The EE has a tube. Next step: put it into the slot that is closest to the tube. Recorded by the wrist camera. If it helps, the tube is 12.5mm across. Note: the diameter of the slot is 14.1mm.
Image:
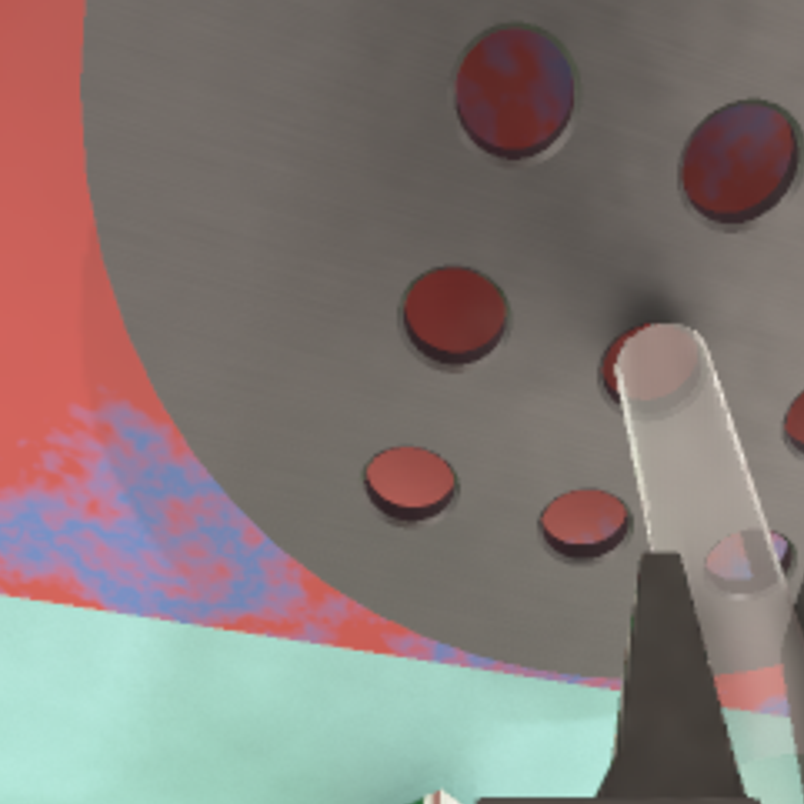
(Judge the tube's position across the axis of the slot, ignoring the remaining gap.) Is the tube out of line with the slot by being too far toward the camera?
Yes

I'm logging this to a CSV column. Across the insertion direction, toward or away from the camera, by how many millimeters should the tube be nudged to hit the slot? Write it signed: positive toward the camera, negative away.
-3.7

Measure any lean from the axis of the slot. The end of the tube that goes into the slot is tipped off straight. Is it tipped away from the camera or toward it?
toward

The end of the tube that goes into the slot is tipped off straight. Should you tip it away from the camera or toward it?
away

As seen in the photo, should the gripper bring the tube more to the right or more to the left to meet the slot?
It should bring it more to the left.

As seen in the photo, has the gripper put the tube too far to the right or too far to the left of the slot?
It has put it too far to the right.
